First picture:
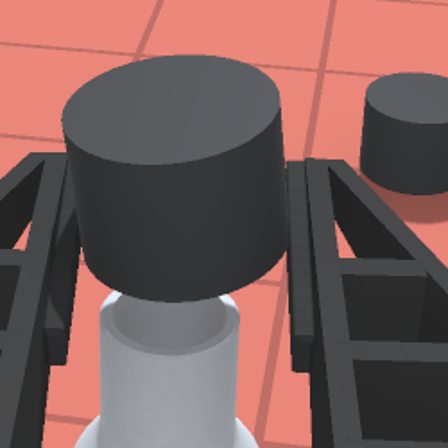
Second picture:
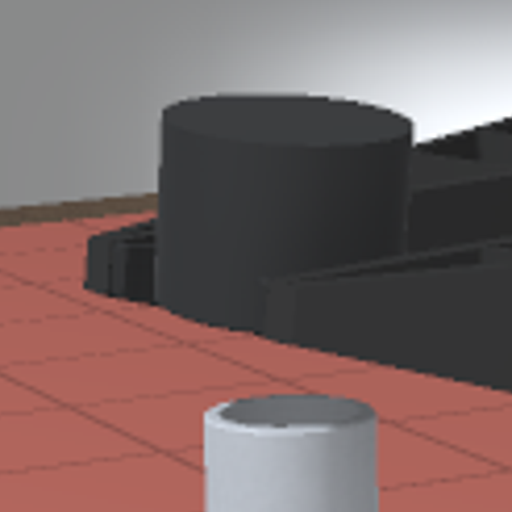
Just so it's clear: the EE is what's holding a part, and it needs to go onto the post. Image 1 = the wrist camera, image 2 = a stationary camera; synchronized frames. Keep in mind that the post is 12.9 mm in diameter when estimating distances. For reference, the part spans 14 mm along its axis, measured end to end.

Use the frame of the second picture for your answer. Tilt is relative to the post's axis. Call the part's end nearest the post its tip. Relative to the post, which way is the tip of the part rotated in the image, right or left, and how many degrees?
Left, 5 degrees

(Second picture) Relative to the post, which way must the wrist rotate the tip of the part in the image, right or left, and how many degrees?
Right, 5 degrees

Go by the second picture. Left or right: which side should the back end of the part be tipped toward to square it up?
Left

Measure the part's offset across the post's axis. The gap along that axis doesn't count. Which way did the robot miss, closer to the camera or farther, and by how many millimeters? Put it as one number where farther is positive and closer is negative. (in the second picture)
+1.1 mm

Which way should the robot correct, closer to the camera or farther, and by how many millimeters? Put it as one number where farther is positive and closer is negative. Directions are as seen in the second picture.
-1.1 mm

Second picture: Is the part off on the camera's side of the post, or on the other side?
the other side

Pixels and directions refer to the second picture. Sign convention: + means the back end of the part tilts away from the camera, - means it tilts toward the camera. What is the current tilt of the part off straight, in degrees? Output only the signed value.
-5

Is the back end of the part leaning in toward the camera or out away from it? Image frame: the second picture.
toward

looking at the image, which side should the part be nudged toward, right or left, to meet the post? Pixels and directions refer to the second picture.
right
